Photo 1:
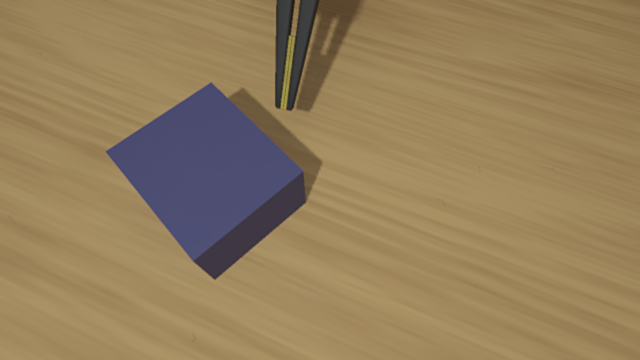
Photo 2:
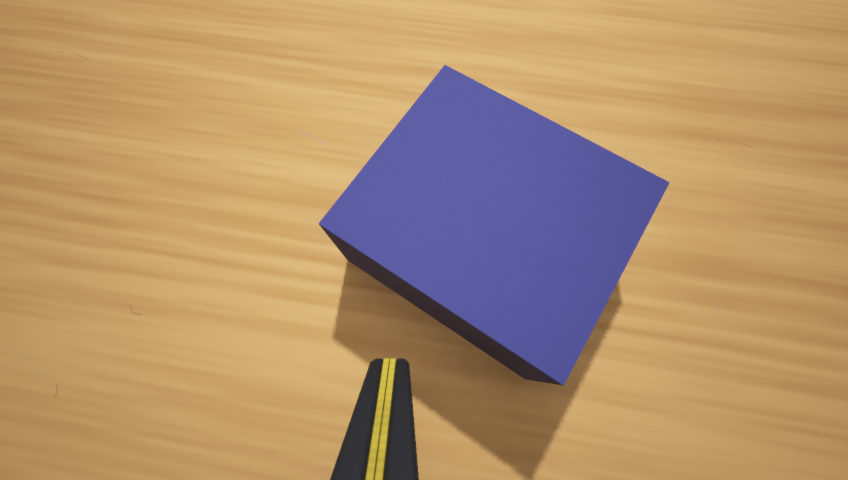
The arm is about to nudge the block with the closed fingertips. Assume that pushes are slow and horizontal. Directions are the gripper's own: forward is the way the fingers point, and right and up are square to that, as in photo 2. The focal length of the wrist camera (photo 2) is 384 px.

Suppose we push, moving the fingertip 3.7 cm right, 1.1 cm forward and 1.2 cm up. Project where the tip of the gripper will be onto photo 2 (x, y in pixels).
[532, 297]

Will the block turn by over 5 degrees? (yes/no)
yes
